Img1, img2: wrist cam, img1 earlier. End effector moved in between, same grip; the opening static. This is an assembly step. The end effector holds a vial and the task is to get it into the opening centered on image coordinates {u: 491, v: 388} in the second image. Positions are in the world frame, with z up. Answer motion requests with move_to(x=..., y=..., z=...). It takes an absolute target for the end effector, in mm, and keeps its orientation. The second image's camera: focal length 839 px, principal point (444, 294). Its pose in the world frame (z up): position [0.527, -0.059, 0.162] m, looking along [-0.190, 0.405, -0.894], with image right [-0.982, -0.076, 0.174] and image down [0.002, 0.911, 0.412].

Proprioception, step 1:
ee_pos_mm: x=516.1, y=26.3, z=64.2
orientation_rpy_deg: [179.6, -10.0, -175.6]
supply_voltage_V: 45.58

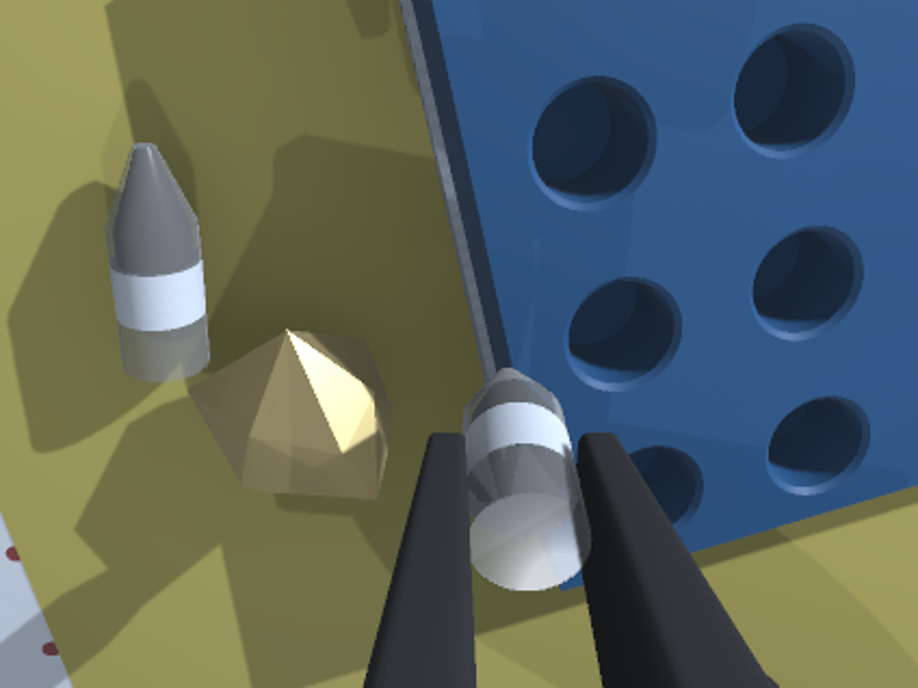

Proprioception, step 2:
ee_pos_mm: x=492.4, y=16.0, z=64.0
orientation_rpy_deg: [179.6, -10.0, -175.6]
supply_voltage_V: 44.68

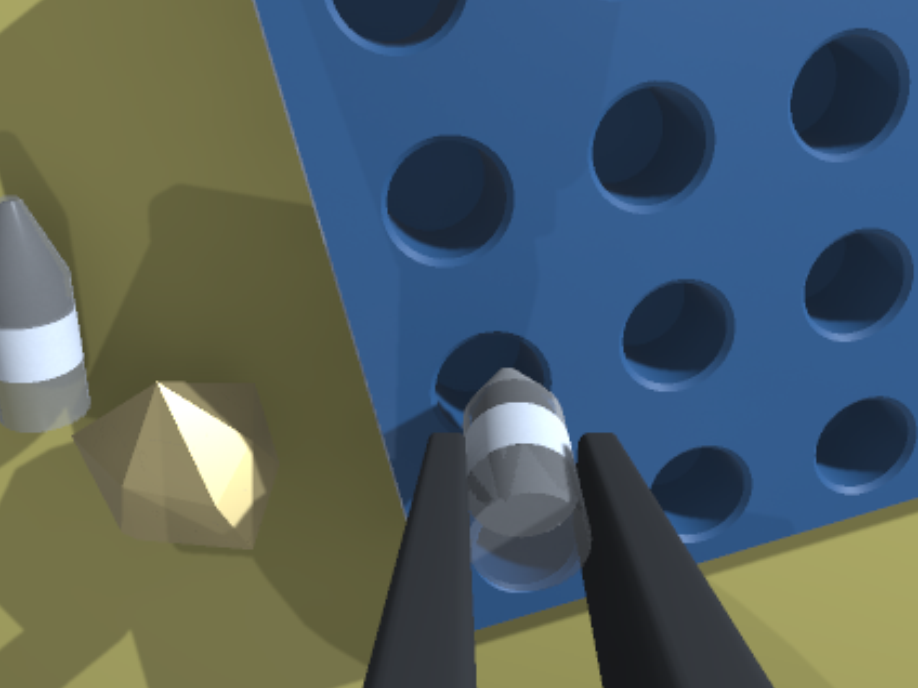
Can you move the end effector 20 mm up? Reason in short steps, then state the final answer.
Now at x=492.4, y=16.0, z=64.0
Move by x=0.0, y=0.0, z=20.0
x: 492.4 + 0.0 = 492.4
y: 16.0 + 0.0 = 16.0
z: 64.0 + 20.0 = 84.0
So: move_to(x=492.4, y=16.0, z=84.0)
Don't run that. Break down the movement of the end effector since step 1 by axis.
x=-23.7, y=-10.3, z=-0.2
